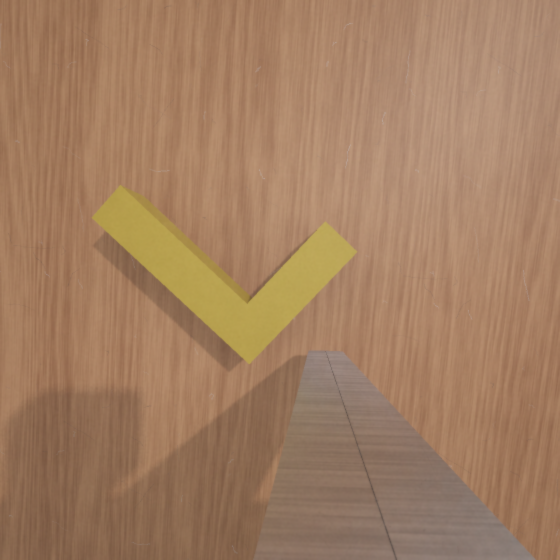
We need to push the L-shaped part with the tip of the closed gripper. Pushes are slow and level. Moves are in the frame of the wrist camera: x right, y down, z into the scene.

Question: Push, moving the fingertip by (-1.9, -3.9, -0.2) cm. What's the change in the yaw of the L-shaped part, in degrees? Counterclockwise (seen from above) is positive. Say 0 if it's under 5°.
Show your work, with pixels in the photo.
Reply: The push goes from (324, 354) to (280, 261).
In the photo, it goes mostly up.
The center of mass is at (230, 275).
The push's line passes right of the center of mass.
Pushing up, right of the center of mass, turns it counterclockwise.
Answer: 17
